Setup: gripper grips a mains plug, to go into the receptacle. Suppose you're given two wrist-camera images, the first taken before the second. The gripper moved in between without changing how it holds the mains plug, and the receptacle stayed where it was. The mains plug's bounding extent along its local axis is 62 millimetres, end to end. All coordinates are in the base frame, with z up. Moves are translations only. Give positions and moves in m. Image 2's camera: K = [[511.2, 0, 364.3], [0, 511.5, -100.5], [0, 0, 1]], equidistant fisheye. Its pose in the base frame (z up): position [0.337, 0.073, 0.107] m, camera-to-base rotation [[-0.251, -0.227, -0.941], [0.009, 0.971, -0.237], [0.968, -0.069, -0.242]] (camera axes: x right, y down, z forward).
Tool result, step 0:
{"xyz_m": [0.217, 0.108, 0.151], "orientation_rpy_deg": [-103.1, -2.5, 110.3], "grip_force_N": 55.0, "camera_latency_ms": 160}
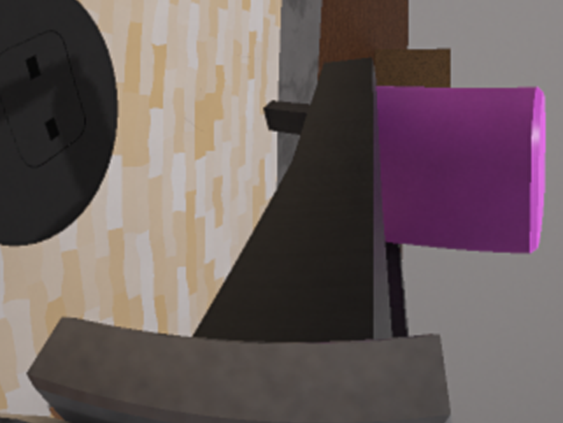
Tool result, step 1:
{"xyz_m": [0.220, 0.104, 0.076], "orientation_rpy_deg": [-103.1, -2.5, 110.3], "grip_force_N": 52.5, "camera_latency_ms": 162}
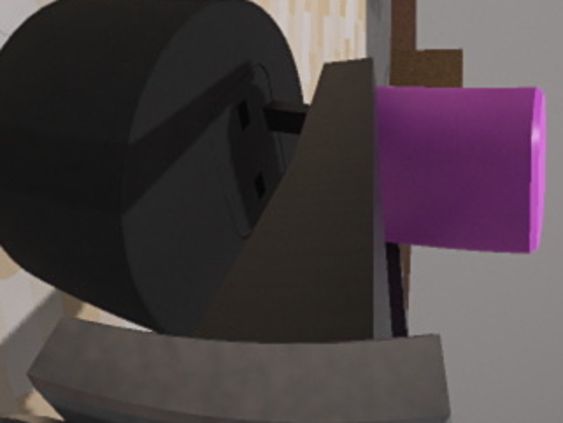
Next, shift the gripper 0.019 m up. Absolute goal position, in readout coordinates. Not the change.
[0.220, 0.104, 0.095]

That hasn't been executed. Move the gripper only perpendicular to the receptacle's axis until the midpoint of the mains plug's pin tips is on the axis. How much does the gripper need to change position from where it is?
[0.001, 0.000, 0.000]
